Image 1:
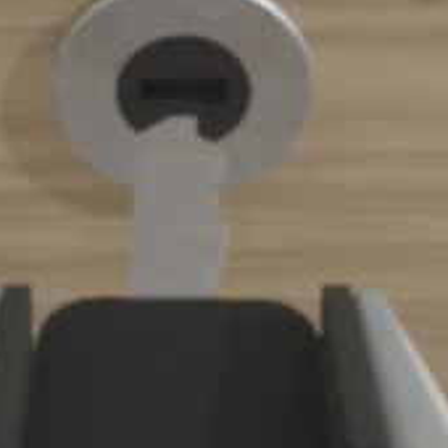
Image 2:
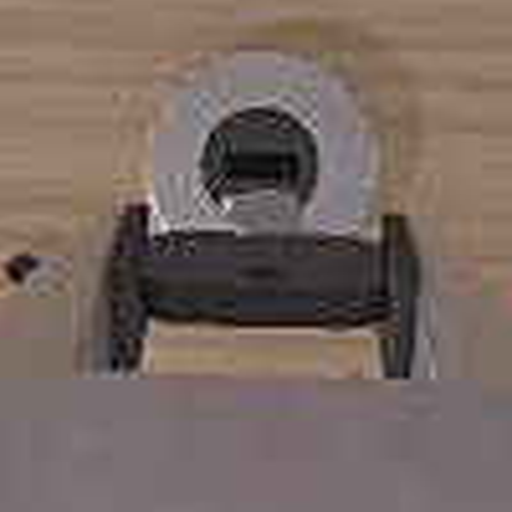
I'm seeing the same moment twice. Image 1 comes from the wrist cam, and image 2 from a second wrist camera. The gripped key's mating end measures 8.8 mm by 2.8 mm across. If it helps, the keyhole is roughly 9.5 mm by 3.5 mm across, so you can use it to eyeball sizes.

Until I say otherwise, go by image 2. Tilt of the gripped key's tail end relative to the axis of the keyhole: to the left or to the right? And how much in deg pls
right, 1 degree

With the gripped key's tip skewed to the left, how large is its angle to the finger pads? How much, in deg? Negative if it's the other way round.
1

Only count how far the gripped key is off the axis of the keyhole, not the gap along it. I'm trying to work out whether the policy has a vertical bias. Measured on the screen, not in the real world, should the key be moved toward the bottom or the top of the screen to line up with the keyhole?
Top
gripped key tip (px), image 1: (183, 128)
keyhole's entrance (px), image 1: (183, 92)
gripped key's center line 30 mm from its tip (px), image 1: (178, 347)
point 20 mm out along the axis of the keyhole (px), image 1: (184, 212)
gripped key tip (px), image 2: (259, 200)
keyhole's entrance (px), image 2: (260, 166)
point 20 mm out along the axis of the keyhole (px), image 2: (259, 196)
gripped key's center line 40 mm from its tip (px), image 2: (263, 282)
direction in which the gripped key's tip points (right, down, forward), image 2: [-0.07, -0.10, 0.99]
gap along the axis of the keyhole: 10.0 mm
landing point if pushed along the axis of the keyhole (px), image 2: (260, 185)
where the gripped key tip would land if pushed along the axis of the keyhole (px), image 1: (183, 73)

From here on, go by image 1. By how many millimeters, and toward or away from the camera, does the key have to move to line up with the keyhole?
2.5 mm away from the camera.

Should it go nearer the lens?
No
